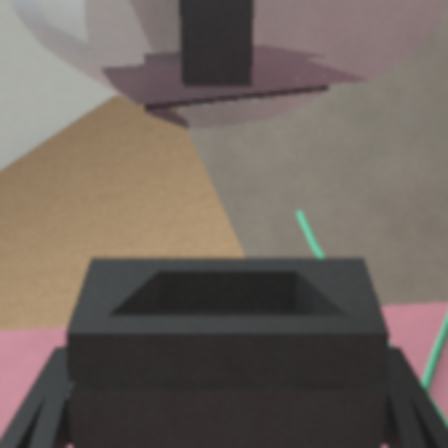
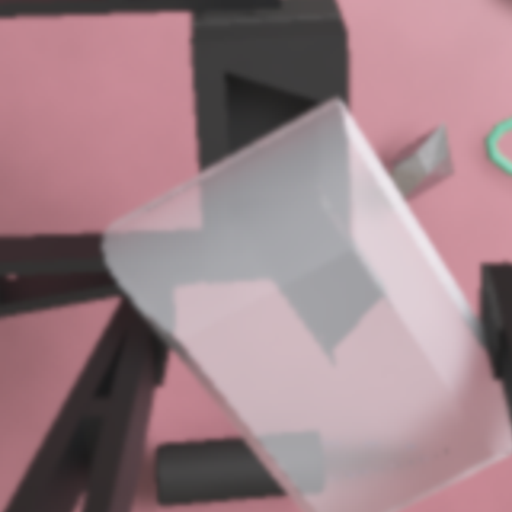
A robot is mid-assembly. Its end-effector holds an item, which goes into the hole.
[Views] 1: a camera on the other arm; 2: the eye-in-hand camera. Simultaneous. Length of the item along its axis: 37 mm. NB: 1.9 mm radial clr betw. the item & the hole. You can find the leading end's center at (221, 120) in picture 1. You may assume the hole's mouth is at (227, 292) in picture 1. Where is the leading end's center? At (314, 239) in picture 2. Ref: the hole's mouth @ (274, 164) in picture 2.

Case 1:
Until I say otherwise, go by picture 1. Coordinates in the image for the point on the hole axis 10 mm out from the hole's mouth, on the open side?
(227, 235)

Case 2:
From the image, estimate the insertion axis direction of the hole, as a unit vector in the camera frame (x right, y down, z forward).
[0.00, 0.95, 0.31]

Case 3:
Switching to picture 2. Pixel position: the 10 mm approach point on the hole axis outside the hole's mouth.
(278, 191)

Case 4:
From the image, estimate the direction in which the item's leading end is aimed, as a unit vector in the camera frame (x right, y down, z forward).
[-0.12, -0.39, 0.91]

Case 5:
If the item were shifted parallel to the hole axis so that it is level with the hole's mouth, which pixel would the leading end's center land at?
(299, 157)

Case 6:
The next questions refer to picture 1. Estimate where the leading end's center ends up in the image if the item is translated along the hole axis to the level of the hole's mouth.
(221, 280)

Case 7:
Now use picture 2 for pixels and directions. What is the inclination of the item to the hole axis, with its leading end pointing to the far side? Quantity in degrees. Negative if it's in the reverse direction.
-1

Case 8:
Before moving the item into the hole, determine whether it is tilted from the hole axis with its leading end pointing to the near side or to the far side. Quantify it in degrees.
near side, 1 degree

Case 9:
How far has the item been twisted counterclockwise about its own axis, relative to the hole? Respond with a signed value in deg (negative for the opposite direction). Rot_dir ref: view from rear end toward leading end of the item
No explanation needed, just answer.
28

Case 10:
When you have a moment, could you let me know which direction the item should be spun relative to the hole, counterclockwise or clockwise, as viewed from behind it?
Clockwise

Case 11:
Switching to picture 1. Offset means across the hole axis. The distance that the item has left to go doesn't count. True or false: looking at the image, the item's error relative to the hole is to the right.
False
